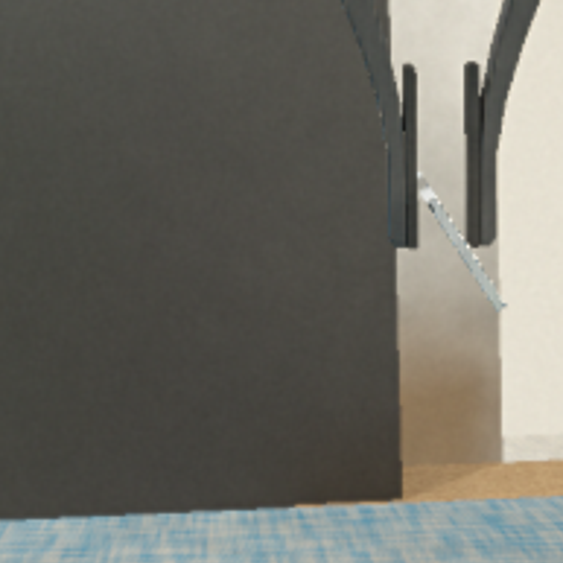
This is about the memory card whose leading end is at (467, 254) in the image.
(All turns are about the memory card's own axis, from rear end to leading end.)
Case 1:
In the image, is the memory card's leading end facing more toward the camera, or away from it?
Toward
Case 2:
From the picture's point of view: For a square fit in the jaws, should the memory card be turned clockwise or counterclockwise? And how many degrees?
Clockwise, 31.7°
